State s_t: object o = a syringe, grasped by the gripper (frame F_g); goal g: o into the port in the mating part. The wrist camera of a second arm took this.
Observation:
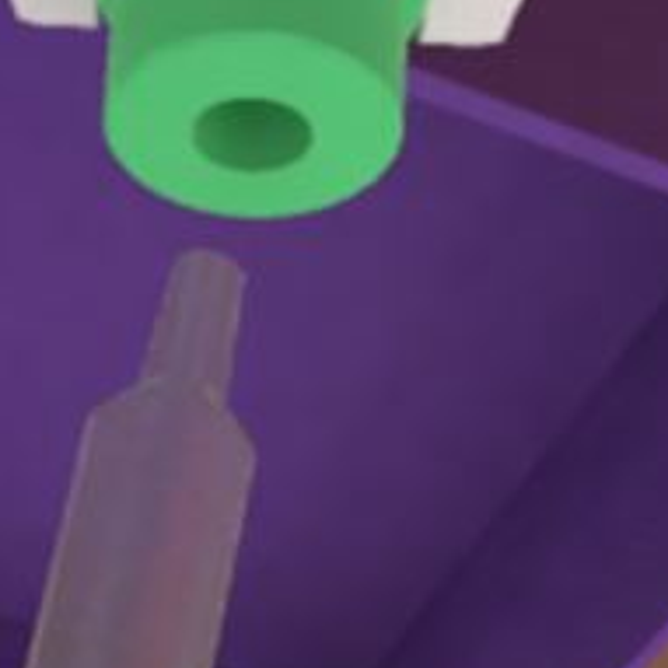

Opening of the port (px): (251, 136)
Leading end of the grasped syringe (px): (209, 272)
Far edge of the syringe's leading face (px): (207, 293)
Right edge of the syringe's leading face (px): (243, 278)
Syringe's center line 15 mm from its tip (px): (163, 474)
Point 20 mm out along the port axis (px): (234, 410)
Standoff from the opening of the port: 11.5 mm
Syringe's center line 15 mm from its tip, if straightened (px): (194, 489)
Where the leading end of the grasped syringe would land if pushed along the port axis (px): (219, 116)
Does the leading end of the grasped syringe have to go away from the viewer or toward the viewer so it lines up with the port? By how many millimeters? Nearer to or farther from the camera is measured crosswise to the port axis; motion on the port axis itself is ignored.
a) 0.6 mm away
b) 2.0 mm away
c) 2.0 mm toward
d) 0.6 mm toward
b
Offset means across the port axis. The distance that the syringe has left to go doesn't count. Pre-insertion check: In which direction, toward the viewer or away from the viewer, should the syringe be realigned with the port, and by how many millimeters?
Away from the viewer, 2.0 mm
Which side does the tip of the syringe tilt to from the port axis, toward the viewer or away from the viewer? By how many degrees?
6° away
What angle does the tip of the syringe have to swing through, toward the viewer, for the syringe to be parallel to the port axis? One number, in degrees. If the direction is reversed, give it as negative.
6
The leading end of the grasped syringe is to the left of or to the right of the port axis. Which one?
Left
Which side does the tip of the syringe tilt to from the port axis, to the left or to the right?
Right
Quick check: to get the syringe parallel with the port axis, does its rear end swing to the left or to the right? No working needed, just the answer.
Right
